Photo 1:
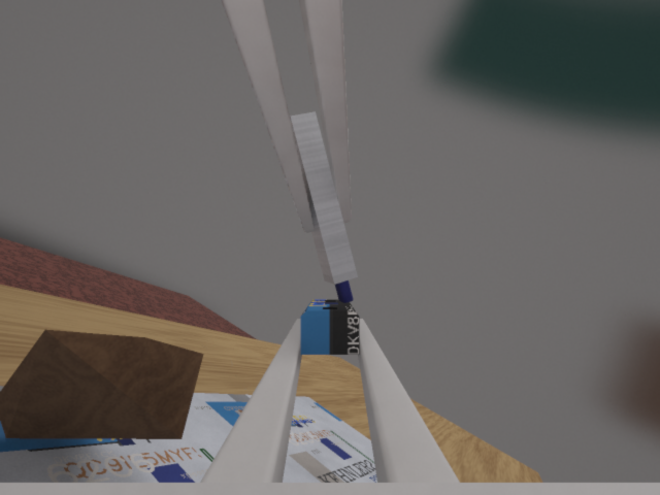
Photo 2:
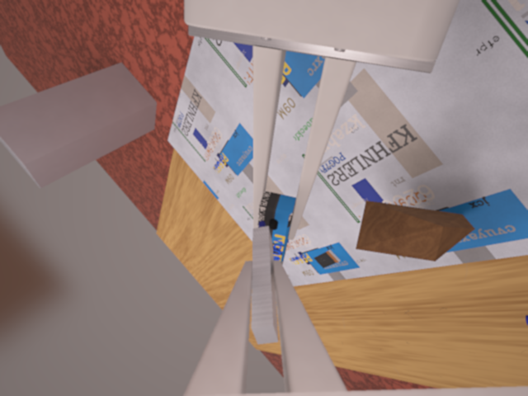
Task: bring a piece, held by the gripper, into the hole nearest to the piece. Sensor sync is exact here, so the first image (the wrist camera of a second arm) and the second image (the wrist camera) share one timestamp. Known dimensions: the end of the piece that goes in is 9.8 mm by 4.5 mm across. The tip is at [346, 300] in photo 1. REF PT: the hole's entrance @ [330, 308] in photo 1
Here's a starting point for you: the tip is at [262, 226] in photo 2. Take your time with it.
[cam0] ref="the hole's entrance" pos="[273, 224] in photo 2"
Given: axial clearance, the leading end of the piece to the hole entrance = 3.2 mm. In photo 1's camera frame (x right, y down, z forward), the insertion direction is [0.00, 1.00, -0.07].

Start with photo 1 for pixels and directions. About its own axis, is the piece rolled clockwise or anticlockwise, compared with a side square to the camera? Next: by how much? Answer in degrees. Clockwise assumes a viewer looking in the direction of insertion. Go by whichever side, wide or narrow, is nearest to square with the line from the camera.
Anticlockwise, 16°

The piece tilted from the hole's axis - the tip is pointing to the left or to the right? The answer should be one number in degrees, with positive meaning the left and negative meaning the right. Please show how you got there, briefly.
Tip at [346, 300]
50 mm back along its center line: [315, 182]
If it were straight, that would be at [345, 182]
The difference has a component of 29.9 px to the left
At about 2.4 px/mm, that's 29.9 / 2.4 = 12.5 mm
Its back end leans asin(12.5 / 50) = 14° that way, so its tip points to the right
=> -14

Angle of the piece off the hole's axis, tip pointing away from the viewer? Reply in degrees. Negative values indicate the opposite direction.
+9

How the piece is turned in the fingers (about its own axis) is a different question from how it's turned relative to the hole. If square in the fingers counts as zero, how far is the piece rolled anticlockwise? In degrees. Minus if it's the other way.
+10

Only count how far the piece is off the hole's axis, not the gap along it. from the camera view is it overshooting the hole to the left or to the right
to the right

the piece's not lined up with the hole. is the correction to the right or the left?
to the left

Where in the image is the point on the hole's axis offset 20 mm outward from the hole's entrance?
[330, 260]

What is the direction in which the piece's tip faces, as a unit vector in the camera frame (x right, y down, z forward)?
[0.25, 0.96, 0.08]

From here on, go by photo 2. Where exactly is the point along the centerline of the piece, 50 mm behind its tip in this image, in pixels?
[264, 288]

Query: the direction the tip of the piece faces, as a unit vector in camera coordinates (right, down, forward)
[-0.02, -0.60, 0.80]

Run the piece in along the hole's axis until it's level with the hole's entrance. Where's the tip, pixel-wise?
[263, 222]

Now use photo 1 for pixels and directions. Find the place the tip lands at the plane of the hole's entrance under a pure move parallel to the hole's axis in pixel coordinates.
[346, 308]
